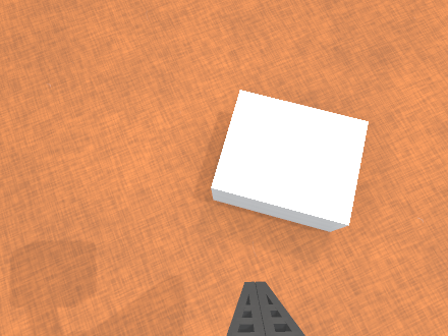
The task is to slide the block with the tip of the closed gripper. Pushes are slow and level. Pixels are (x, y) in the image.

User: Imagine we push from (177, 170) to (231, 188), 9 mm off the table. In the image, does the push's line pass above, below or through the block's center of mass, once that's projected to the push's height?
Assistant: Below it

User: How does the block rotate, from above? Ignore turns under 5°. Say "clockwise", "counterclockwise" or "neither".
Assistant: counterclockwise
